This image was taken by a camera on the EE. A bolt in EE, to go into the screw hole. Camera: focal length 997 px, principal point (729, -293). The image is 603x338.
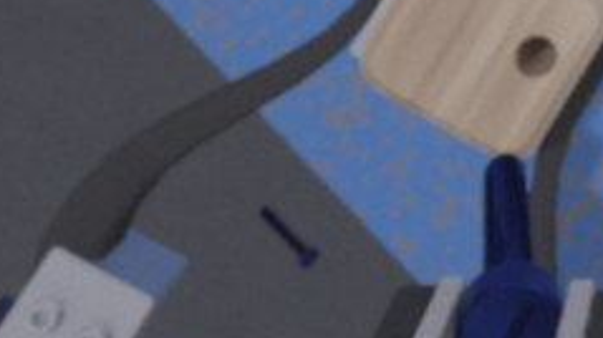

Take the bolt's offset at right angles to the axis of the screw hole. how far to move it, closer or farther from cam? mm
closer, 3 mm
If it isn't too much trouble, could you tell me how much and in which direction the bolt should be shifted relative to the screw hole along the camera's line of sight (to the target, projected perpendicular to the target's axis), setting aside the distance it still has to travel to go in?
3 mm toward the camera
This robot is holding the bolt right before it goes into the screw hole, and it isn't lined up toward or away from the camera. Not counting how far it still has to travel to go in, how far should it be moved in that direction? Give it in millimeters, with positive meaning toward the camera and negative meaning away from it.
+3 mm
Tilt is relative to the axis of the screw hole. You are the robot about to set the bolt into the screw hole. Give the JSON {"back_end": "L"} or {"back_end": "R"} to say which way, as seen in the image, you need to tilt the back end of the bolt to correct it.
{"back_end": "L"}
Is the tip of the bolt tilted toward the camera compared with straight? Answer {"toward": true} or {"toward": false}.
{"toward": false}
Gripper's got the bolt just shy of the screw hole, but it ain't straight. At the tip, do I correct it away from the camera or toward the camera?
Toward
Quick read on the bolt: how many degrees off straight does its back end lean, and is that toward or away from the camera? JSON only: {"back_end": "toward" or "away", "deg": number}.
{"back_end": "toward", "deg": 5}
